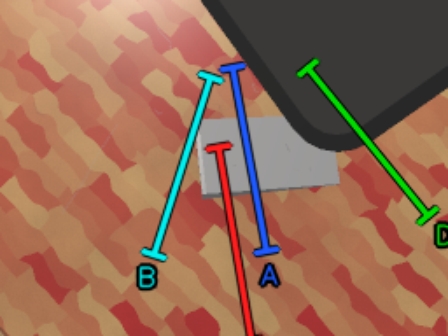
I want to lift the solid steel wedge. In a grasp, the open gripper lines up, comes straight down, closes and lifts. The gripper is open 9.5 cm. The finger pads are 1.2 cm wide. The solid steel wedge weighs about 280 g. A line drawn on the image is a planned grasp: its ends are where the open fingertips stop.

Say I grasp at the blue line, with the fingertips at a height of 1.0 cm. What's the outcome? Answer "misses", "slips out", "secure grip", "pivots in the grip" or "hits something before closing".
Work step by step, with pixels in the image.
Open fingertips: [232, 67] and [266, 251]
Way in: clear.
The fingers overlap it by 0.9 cm from their tips.
Width at the pads: 3.6 cm
Once gripped, the pads press on it head-on.
Weight: about 280 g
Center of mass: [249, 156], 0.1 cm horizontally from the middle of where it's gripped
The pads can hold that.
Answer: secure grip
